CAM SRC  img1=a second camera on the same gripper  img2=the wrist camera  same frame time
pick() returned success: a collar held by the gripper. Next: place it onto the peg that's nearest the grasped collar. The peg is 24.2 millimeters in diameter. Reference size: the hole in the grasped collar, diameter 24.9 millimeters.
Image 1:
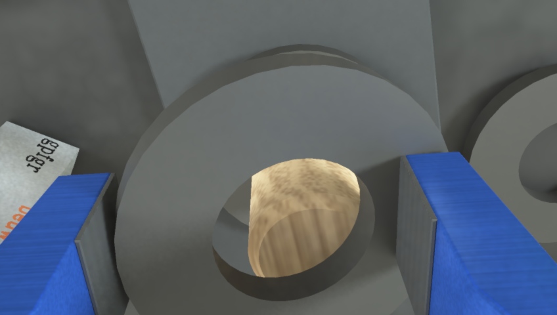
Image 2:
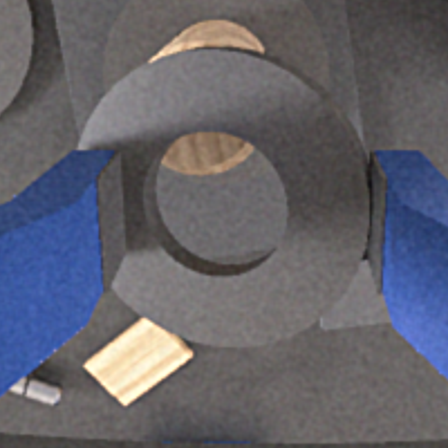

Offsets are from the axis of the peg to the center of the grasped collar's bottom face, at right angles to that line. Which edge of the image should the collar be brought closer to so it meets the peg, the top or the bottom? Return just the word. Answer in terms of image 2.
top
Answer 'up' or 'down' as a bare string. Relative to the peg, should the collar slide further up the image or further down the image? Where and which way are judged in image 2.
up
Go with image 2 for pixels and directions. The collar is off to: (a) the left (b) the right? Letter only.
b
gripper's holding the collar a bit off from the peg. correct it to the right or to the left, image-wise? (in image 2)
to the left
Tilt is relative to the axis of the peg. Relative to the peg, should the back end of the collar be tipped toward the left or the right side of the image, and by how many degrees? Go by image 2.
Toward the right side, 14 degrees
